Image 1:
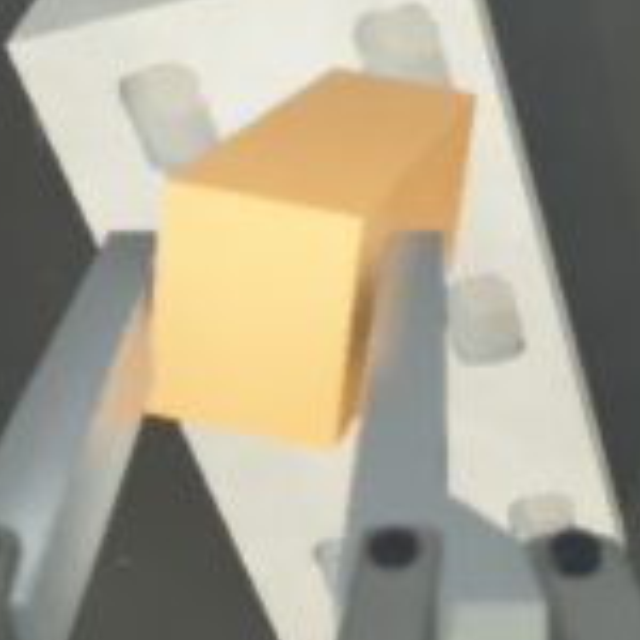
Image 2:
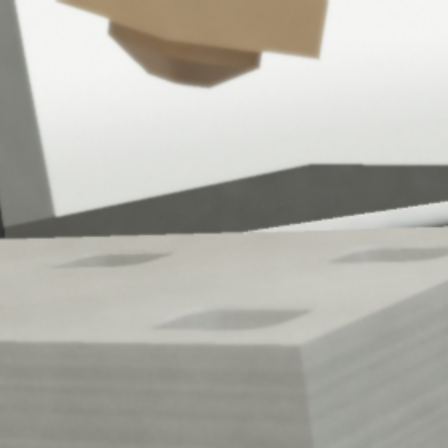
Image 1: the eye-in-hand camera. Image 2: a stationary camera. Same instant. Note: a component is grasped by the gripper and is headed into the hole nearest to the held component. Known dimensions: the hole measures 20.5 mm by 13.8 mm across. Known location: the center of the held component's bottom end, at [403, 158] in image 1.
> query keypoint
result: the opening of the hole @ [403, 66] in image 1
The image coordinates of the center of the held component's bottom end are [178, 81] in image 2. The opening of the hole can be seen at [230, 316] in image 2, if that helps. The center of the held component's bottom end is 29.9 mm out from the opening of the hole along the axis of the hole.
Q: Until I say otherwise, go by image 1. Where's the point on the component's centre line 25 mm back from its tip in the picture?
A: [362, 201]

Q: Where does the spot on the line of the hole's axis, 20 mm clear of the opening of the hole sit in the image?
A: [400, 116]

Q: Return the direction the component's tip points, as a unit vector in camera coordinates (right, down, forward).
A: [0.16, -0.32, 0.93]

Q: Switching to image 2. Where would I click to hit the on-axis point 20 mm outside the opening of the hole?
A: [207, 161]

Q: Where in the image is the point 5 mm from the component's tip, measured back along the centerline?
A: [184, 40]

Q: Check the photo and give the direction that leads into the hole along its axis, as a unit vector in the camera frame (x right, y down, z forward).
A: [0.11, 0.93, 0.34]

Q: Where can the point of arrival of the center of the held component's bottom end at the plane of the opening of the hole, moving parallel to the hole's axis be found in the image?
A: [215, 316]

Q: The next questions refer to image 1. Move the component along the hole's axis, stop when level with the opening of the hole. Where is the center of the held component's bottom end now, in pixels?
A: [407, 79]

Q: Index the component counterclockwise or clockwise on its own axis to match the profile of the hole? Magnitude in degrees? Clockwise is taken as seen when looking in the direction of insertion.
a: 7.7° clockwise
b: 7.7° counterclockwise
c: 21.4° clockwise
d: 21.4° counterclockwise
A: d

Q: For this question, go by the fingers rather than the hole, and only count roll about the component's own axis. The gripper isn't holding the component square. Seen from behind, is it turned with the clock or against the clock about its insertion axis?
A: It's turned with the clock.

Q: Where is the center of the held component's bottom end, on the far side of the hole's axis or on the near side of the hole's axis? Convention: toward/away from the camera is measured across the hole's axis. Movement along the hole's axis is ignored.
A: far side

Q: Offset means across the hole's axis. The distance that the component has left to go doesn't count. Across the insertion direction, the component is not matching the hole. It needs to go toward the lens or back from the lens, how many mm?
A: Toward the lens, 2 mm.

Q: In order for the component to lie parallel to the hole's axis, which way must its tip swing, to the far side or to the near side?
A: near side

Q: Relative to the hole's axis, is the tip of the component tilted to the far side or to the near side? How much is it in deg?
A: 12.3° to the far side

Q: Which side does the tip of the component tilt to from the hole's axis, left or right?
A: right

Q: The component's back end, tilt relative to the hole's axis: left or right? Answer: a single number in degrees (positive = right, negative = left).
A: -12.4

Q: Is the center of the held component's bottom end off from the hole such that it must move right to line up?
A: no

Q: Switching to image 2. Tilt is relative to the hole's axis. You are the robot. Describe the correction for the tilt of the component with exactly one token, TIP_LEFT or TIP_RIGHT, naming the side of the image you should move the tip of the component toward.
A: TIP_RIGHT
